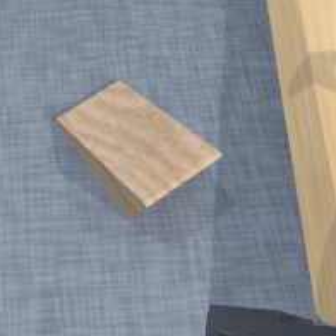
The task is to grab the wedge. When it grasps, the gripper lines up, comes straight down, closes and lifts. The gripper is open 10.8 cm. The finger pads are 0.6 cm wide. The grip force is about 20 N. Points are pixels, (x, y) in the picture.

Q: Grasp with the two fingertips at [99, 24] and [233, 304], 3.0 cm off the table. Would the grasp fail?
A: Yes
